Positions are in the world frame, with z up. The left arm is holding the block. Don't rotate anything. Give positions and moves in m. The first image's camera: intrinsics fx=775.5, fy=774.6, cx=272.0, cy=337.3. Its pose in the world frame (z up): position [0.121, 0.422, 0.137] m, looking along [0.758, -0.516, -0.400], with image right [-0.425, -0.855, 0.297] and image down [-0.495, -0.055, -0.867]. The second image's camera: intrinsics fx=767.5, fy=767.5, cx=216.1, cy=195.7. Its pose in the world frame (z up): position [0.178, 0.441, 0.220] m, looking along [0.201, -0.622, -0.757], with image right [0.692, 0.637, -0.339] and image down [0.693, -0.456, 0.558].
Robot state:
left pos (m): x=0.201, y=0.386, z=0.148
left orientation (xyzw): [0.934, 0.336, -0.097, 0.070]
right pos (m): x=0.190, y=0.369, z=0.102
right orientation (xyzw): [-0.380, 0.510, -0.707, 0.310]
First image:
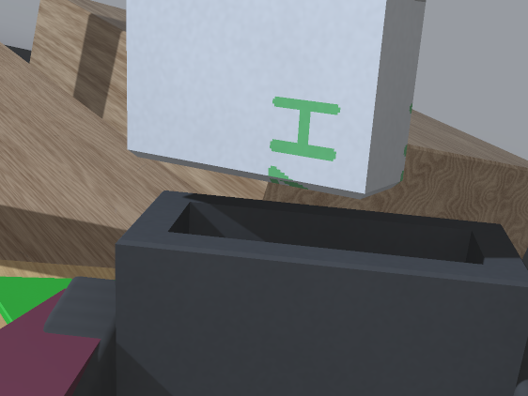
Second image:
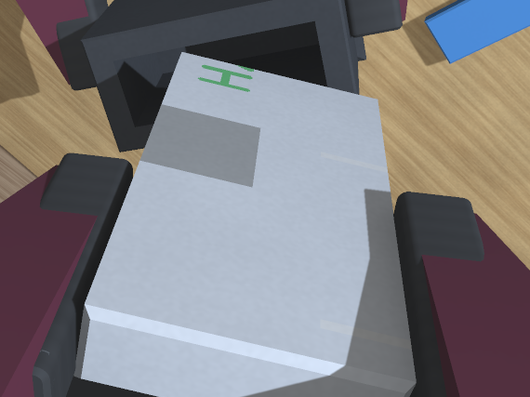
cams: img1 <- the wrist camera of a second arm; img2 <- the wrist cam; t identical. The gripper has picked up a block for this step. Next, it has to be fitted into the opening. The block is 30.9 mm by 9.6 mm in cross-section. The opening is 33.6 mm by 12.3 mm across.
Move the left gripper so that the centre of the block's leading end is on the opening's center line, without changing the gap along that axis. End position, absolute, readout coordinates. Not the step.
x=0.194, y=0.381, z=0.150
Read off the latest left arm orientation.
[0.934, 0.336, -0.097, 0.070]
